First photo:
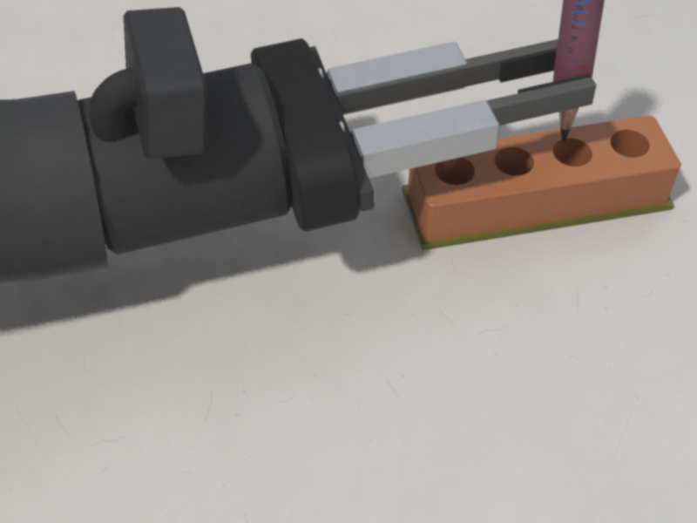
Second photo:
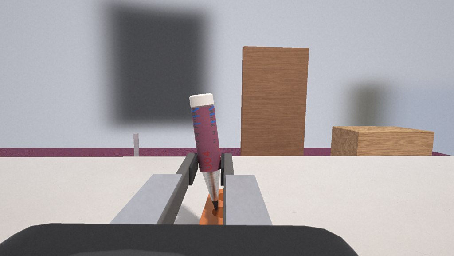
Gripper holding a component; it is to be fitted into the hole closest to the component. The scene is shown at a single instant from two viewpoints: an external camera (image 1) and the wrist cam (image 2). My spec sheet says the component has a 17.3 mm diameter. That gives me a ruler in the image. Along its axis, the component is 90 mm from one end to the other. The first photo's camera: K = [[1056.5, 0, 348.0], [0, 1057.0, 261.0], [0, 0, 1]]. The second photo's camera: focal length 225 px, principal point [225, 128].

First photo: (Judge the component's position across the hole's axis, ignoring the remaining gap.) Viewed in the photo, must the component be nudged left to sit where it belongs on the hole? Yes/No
No

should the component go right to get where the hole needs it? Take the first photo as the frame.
yes

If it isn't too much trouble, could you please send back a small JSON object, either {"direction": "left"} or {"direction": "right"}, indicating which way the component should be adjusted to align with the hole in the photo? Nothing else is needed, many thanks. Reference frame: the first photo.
{"direction": "right"}

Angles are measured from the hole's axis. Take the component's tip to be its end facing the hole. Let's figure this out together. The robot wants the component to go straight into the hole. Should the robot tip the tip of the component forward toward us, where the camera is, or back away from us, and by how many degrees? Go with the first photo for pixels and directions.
Back away from us, 6.3 degrees.

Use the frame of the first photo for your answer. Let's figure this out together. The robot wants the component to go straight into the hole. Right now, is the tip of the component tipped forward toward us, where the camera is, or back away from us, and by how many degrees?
Forward toward us, 6.3 degrees.

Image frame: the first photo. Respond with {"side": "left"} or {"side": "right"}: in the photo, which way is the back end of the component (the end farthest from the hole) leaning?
{"side": "left"}

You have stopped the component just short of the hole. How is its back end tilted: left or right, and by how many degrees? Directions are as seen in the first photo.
Left, 4.3°

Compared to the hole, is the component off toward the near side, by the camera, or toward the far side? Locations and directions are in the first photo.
Toward the far side, 3.4 mm.

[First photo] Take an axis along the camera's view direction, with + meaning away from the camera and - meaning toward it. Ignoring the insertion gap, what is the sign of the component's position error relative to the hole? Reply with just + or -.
+

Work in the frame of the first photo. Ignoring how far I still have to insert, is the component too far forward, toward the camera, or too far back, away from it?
It's too far back.
